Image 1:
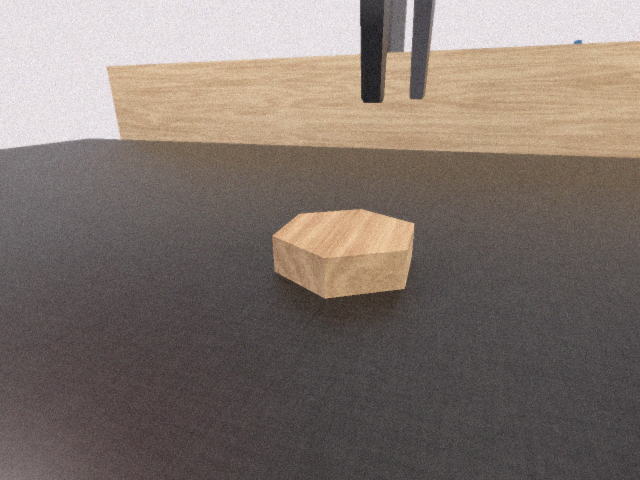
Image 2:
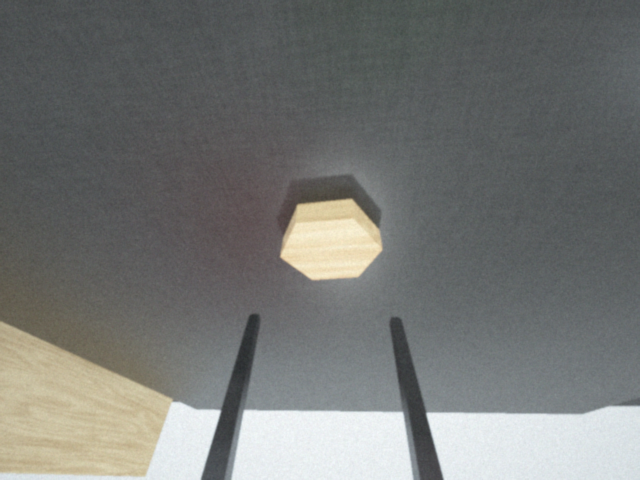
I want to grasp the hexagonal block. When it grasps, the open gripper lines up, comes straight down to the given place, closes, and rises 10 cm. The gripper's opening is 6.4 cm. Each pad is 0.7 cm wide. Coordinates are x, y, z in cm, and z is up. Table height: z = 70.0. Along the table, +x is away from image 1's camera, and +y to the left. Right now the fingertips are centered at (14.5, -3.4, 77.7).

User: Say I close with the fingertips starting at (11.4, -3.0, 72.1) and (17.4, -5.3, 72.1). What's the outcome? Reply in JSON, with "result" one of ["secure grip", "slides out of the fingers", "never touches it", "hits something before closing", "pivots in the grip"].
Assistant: {"result": "never touches it"}
